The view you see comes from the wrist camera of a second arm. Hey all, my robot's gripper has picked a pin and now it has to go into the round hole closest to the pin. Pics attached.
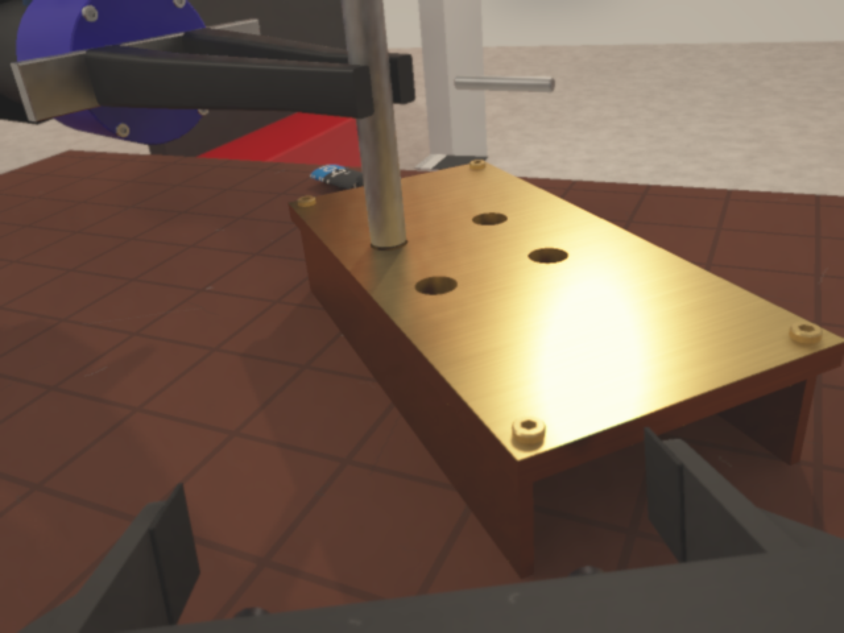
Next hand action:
It's lined up and straight, so guide it straight in.
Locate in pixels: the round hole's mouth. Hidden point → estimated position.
x=389, y=243
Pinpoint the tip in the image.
x=389, y=242
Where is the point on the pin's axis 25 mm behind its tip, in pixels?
x=379, y=160
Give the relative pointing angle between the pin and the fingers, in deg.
90.0
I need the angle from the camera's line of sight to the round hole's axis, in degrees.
67.8
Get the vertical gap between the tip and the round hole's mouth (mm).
0.1
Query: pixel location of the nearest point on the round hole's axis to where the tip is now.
x=389, y=242
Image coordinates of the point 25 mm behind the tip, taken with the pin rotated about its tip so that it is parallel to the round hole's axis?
x=379, y=160
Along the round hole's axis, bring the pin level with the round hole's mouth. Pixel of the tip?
x=389, y=243
